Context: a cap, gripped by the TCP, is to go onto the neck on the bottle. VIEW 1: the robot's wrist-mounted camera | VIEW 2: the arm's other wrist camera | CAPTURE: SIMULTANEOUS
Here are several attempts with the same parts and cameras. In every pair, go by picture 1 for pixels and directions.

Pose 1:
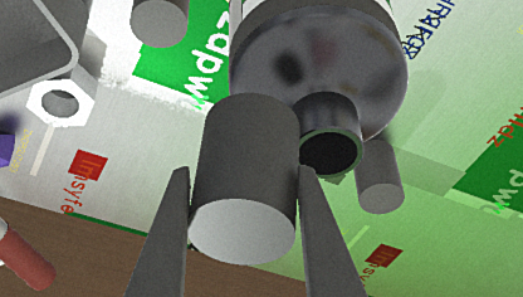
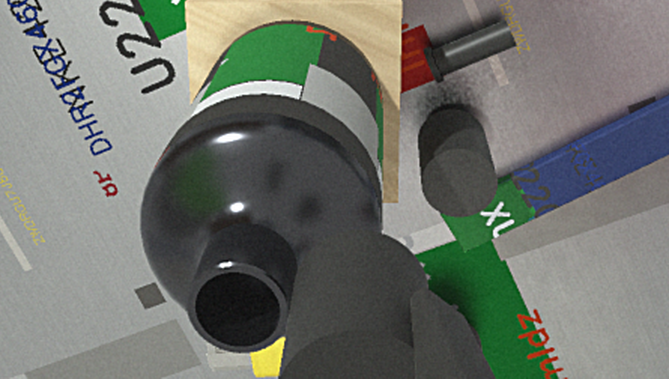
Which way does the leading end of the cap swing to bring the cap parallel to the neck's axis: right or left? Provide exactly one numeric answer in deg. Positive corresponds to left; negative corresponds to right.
+6
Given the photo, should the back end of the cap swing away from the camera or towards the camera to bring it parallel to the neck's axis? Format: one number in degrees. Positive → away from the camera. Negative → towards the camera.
-2
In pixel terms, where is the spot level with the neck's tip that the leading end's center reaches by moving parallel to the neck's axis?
(252, 118)

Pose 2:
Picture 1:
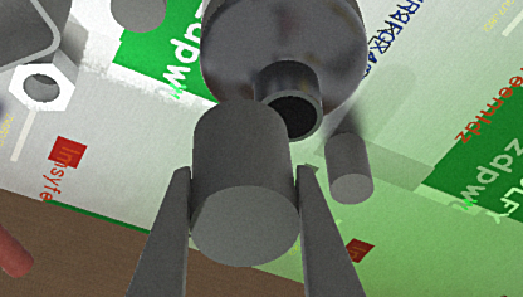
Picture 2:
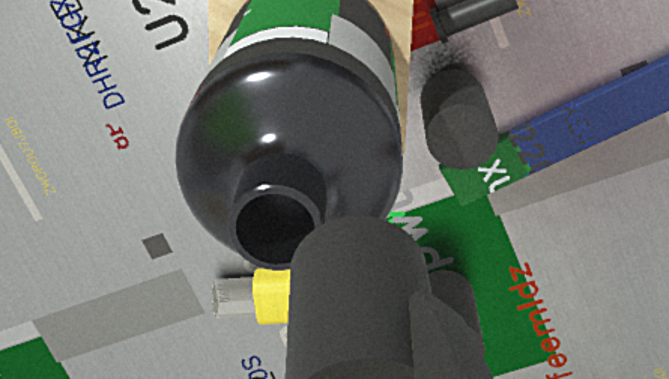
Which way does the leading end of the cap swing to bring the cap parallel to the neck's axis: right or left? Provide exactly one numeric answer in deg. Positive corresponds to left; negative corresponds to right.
-2
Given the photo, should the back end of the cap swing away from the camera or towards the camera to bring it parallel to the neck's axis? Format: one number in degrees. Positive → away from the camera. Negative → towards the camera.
+5
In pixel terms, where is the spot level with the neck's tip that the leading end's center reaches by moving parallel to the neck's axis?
(240, 89)

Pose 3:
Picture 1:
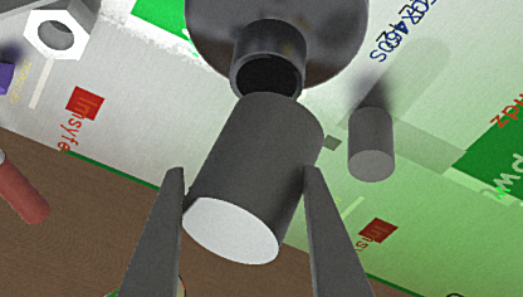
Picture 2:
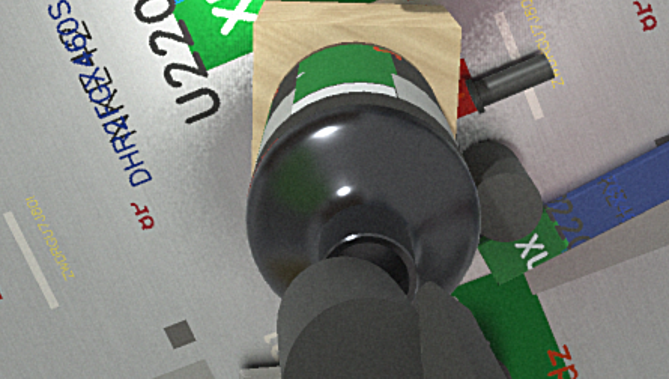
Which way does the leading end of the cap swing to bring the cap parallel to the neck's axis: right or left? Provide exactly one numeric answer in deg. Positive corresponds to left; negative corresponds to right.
+15
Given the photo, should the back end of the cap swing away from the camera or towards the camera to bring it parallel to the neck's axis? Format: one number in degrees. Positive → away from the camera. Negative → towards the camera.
-7
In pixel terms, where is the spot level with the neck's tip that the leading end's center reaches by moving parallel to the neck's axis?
(282, 91)

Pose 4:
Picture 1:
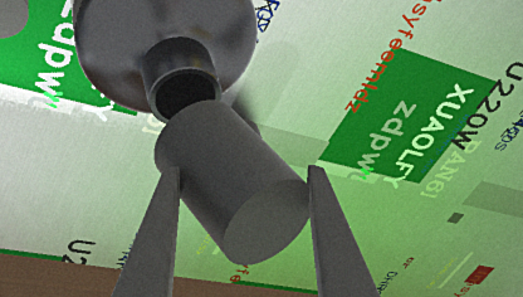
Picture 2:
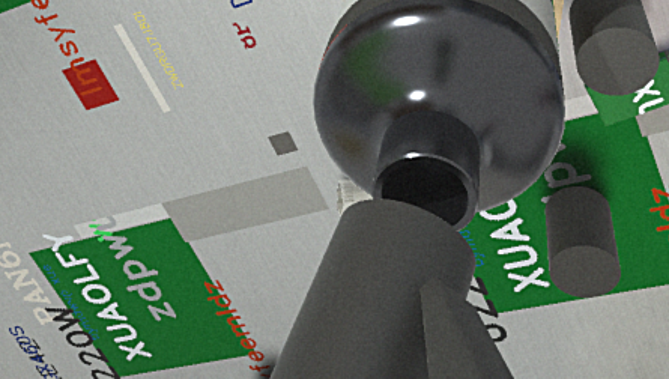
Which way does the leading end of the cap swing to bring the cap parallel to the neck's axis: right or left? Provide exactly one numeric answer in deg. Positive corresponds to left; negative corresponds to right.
-19
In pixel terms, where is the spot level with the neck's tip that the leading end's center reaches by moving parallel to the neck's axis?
(186, 105)

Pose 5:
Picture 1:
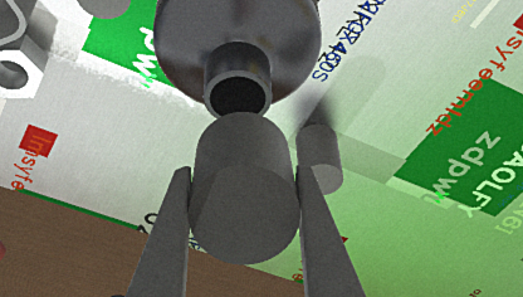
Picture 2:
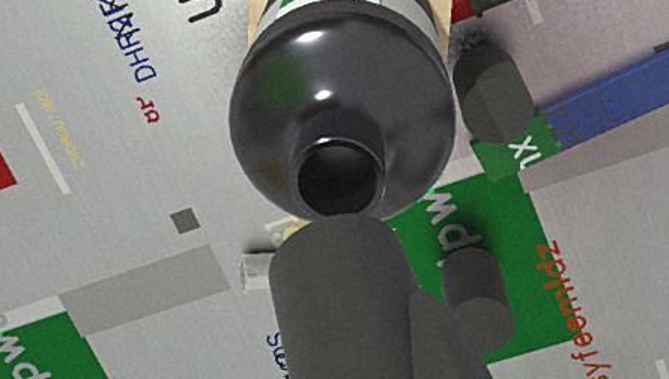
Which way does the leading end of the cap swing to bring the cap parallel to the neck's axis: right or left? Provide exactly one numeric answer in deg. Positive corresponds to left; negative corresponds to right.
0
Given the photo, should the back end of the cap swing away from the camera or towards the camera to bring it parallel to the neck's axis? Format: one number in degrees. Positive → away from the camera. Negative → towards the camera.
+20
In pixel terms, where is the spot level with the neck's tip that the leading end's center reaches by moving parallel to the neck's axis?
(242, 93)
